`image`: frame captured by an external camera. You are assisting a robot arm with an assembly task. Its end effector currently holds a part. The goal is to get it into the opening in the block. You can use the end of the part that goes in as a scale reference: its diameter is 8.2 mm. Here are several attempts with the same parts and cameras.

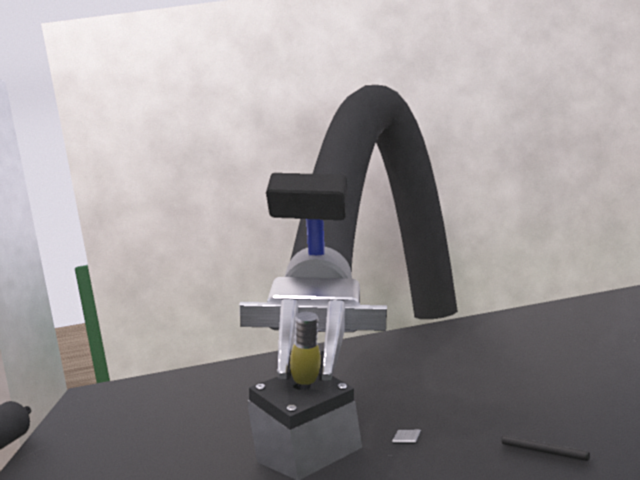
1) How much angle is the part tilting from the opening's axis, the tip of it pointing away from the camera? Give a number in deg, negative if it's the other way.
1.7
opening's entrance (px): (299, 385)
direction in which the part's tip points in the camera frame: [-0.04, 0.94, 0.33]
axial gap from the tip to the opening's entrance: 2.4 mm

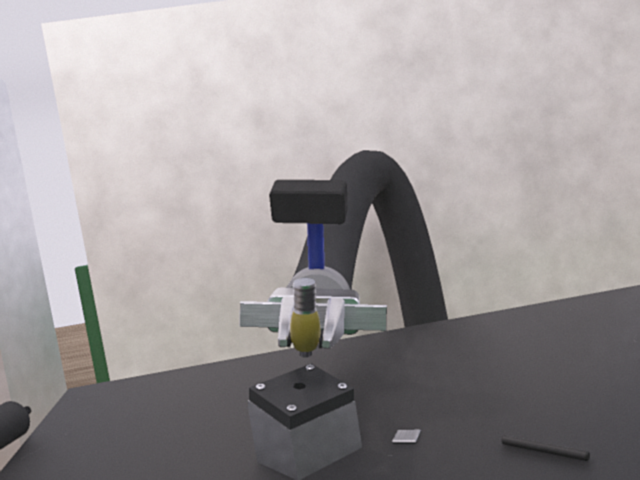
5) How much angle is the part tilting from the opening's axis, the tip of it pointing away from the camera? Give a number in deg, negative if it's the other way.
-0.1
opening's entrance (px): (299, 385)
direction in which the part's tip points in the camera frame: [0.01, 0.96, 0.30]
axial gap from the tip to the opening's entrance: 23.9 mm

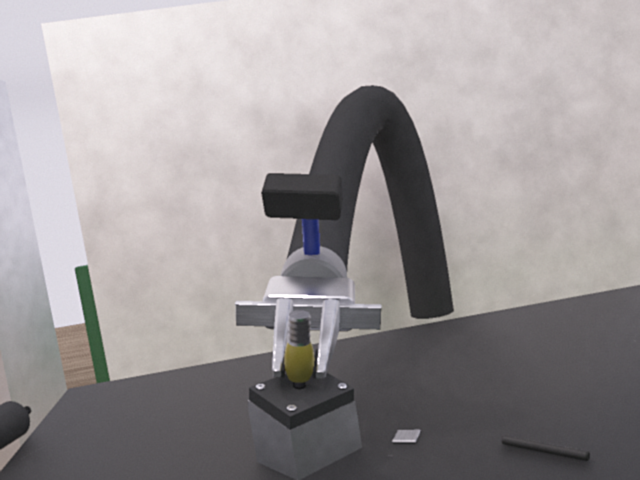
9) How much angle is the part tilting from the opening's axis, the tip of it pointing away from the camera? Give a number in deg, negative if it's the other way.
0.0
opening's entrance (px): (299, 385)
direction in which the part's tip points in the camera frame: [-0.01, 0.95, 0.30]
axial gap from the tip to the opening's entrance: 0.8 mm

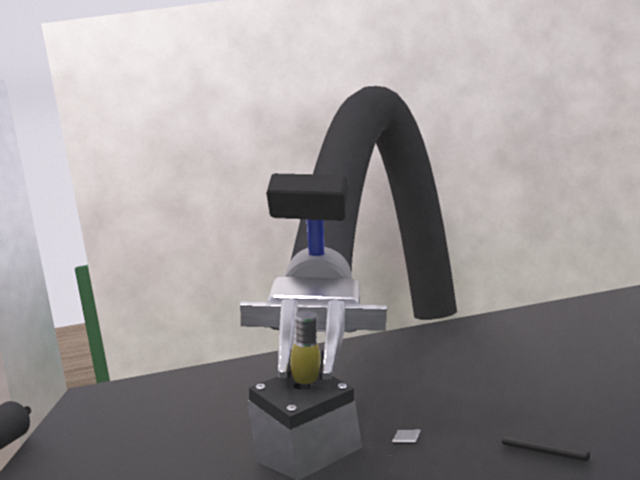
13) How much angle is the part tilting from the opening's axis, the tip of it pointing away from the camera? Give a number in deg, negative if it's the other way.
-2.2
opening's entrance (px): (299, 385)
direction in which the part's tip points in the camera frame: [-0.02, 0.97, 0.26]
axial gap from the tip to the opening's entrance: 0.9 mm
